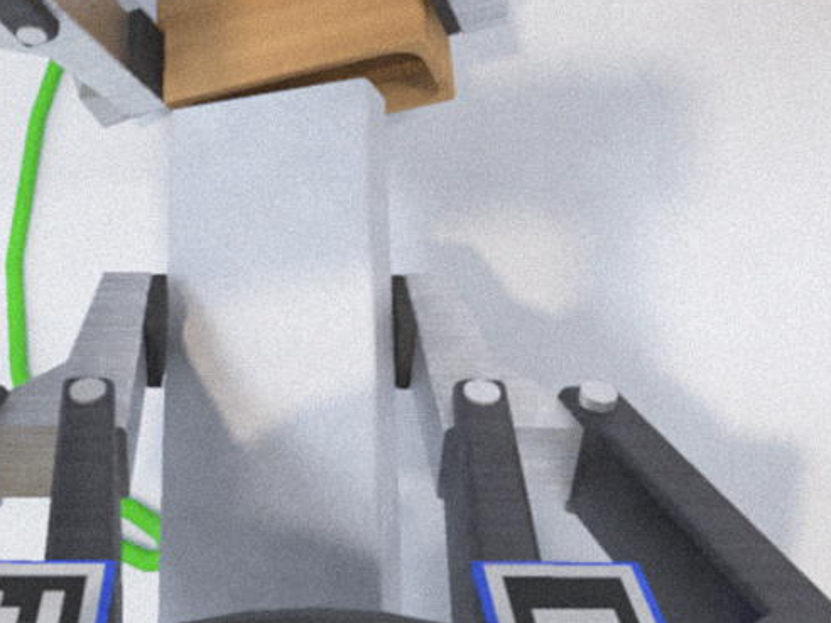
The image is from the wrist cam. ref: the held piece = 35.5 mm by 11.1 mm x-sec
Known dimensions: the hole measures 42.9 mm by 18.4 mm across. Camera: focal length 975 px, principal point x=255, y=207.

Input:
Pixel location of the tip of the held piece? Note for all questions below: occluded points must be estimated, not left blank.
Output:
x=276, y=106

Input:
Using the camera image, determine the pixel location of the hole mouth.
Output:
x=310, y=101

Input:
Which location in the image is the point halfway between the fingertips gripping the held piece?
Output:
x=277, y=304

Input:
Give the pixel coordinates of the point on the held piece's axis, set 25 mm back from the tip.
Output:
x=276, y=248

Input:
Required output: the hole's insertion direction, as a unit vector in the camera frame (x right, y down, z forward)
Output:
[-0.03, -0.92, 0.39]

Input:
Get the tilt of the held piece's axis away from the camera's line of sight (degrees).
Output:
68

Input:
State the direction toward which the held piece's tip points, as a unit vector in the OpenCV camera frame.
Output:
[0.00, -0.96, 0.27]

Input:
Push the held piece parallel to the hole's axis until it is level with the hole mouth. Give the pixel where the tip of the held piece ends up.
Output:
x=276, y=95

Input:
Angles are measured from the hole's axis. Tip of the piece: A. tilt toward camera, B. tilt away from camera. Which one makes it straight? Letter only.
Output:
B

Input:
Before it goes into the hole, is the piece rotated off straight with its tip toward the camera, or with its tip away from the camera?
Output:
It's rotated with its tip toward the camera.

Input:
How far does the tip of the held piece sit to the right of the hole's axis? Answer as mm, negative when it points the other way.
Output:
-5.8

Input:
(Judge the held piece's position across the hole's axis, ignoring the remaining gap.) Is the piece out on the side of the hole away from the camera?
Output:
No

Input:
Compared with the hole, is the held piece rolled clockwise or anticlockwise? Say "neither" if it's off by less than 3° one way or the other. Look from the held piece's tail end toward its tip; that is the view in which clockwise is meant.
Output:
neither

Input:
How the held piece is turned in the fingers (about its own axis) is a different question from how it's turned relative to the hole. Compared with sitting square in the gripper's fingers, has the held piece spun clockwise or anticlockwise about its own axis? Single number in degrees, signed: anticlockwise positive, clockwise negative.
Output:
25

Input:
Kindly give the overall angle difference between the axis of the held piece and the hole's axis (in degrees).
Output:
7
